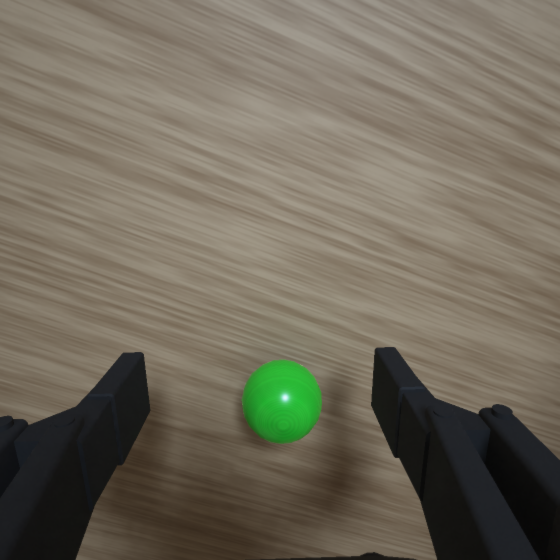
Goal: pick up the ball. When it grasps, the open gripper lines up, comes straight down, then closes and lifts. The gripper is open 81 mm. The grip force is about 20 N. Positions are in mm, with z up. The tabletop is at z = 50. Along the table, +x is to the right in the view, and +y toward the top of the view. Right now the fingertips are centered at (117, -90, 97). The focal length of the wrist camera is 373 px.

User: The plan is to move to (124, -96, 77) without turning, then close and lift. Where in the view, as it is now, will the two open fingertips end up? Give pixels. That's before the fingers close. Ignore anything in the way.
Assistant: (180, 369) and (374, 365)

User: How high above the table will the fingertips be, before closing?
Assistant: 27 mm

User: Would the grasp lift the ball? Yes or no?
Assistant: No
